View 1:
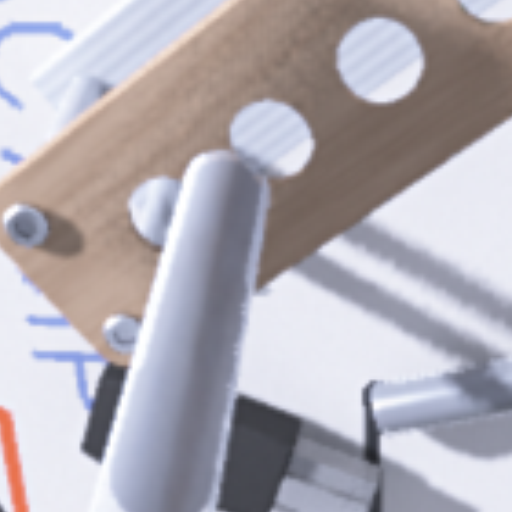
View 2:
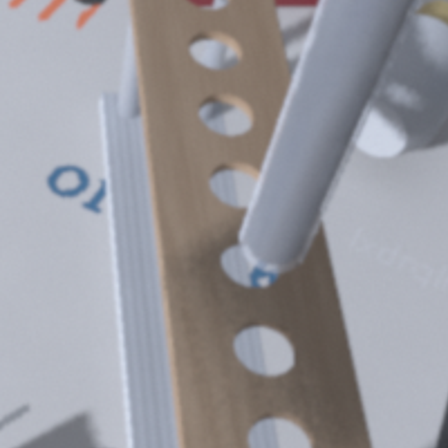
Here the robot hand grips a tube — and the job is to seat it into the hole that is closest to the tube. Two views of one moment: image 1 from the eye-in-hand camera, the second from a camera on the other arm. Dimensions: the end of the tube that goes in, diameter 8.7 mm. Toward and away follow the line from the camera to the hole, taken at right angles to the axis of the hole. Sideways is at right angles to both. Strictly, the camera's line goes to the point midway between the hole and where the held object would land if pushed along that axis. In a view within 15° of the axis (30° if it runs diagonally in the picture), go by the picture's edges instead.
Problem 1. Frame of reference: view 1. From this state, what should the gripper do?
Move the tube 4 mm right and 4 mm farther from the camera. Then slide it straight in.

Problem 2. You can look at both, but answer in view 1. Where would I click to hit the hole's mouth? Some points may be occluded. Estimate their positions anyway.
(270, 143)

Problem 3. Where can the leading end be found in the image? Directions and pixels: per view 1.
(227, 188)

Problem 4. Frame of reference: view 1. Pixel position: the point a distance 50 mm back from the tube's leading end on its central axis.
(167, 450)

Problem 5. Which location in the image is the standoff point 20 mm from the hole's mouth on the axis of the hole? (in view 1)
(257, 215)

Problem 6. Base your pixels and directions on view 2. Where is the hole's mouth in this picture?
(266, 347)

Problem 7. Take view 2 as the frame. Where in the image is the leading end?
(271, 247)

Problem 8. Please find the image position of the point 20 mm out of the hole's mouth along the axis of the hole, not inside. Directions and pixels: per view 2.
(301, 269)

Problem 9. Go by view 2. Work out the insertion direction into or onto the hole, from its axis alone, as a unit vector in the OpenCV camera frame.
[-0.18, 0.48, 0.86]

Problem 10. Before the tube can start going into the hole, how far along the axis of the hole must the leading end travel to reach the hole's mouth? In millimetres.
24 mm

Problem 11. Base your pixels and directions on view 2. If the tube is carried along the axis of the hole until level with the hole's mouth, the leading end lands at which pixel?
(233, 344)

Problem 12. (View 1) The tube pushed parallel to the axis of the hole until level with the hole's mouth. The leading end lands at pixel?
(247, 104)
